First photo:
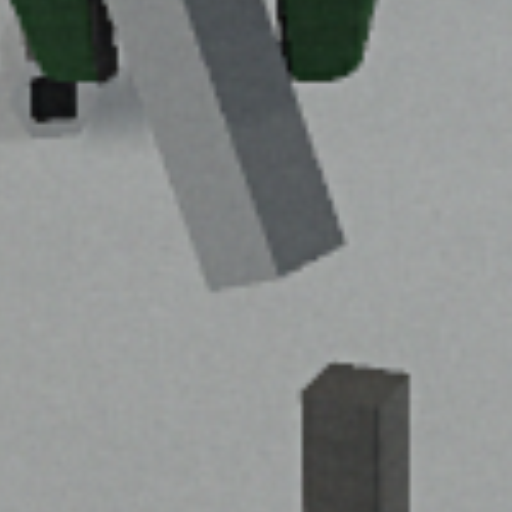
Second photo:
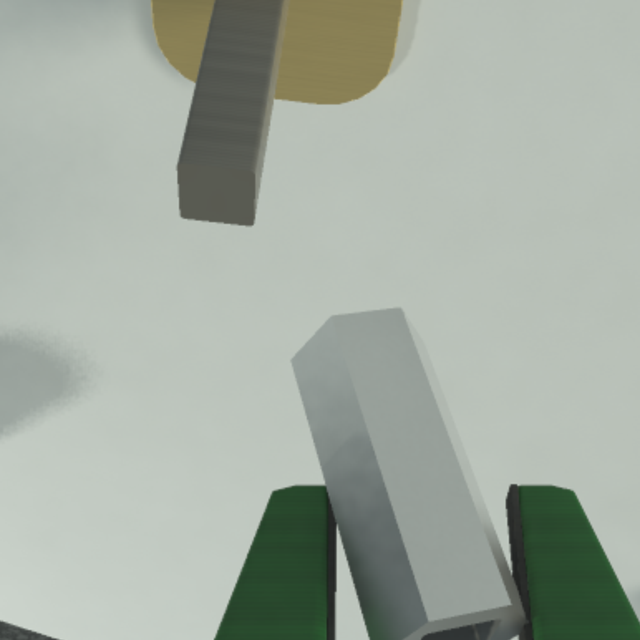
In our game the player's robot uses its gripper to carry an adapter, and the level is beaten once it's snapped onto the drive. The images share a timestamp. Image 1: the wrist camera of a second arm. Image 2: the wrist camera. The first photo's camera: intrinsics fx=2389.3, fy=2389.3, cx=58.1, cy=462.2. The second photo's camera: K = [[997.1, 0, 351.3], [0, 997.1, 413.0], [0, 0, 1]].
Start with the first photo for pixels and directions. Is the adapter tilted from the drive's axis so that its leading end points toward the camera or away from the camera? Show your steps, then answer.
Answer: If it were straight, the adapter would be seen about 69° from end-on
It's seen about 76° from end-on
Its tail end leans 76 - 69 = 7° away from the camera, so its leading end points toward the camera
=> Toward
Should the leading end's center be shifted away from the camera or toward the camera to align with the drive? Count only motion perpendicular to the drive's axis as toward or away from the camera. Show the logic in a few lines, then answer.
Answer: The first photo: leading end at [275, 259], drive at [355, 383]
The second photo: leading end at [357, 349], drive at [216, 195]
Let g be the gap along the axis, d the offset away from the first photo's camera, and s the offset to the right in the first photo
s ≈ -8.9 mm
In the first photo it looks 15.3 mm out along the axis: 0.91 g + 0.41 d + 0.01 s = 15.3
In the second photo it looks 23.7 mm across the axis (right is positive): 0.54 d - 0.84 s = 23.7
Solving: g = 3.4 mm, d = 30.0 mm
=> Toward
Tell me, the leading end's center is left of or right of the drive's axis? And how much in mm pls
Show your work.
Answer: Leading end at [275, 259], drive at [355, 383]
Gap along the axis ≈ 3.1 mm
Pushed straight on, it lands at [276, 283]
Its miss has a component of 76.7 px left
Scale that way ≈ 8.63 px/mm
Offset = 76.7 / 8.63 = 8.9 mm
=> Left, 8.9 mm
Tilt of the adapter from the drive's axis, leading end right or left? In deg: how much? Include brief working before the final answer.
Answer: Leading end at [275, 259]
30 mm back along its center line: [194, 26]
If it were straight, that would be at [269, 18]
The difference has a component of 75.9 px left
At about 8.55 px/mm, that's 75.9 / 8.55 = 8.9 mm
Its tail end leans asin(8.9 / 30) = 17° that way, so its leading end points right
=> Right, 17°
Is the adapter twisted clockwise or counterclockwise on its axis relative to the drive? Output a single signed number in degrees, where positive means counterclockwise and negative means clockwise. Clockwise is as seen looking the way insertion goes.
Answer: -2
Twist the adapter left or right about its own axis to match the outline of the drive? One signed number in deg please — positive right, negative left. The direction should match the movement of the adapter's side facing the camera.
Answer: 2
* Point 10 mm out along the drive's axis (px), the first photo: [354, 300]
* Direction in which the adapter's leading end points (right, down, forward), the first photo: [0.35, 0.89, 0.30]
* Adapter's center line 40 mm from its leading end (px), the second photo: [441, 603]
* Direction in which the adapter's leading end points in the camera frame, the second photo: [-0.25, -0.81, 0.53]
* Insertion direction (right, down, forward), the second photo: [0.06, -0.83, 0.55]
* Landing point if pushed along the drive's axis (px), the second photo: [359, 332]
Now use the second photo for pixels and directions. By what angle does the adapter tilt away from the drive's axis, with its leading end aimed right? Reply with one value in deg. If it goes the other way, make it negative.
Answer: -18
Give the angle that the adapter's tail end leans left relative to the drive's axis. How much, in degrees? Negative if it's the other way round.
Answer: -18
